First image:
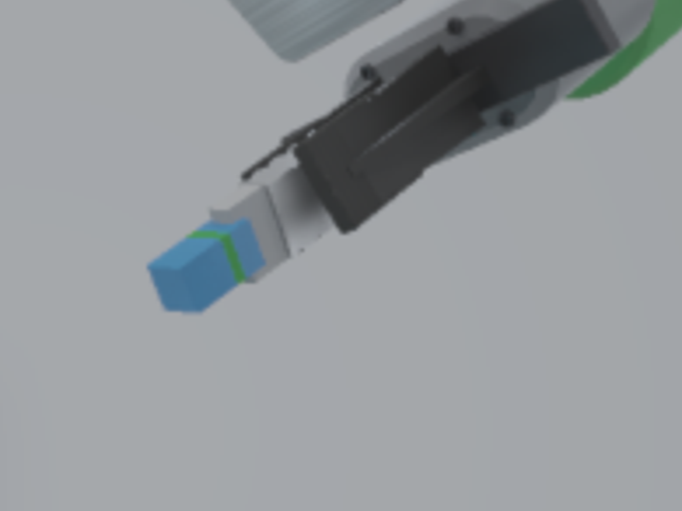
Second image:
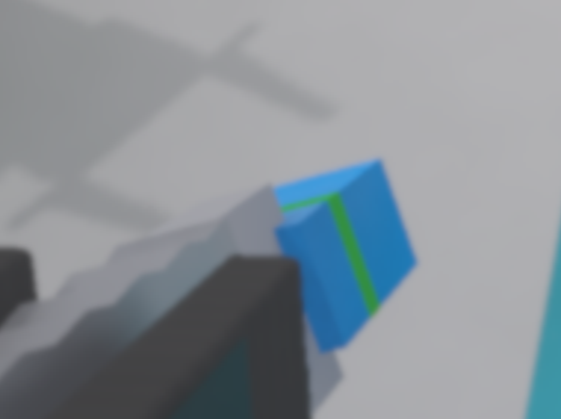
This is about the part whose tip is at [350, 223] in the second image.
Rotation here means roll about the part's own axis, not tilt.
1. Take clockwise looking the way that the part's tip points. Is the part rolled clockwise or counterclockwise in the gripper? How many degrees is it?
Counterclockwise, 17°
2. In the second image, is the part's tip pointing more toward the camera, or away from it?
Away
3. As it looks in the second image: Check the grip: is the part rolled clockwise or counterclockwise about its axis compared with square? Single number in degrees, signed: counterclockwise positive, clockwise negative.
17
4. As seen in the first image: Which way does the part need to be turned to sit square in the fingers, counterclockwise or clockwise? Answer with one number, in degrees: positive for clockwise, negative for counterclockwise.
-17
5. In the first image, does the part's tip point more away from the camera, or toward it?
Toward
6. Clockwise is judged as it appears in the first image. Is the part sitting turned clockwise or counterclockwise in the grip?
Clockwise
